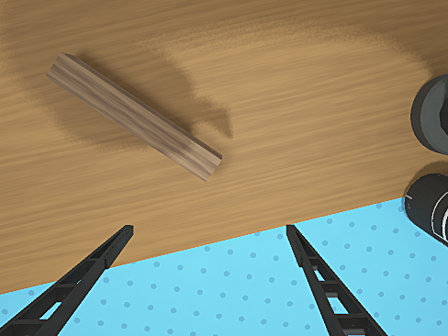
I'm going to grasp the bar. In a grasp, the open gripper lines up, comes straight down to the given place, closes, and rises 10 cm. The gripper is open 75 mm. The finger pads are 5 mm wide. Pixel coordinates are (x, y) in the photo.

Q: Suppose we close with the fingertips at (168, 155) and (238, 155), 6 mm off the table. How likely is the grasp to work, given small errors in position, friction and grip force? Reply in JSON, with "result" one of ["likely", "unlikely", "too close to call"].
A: {"result": "unlikely"}
